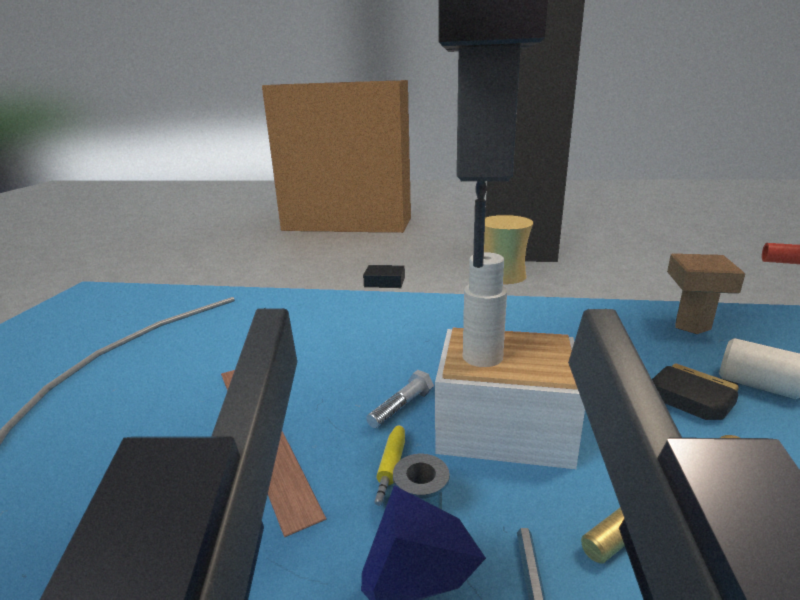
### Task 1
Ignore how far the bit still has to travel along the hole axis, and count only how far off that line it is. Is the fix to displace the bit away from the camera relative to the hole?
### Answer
Yes
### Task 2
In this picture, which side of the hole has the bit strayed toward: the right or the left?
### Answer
It has strayed toward the left.
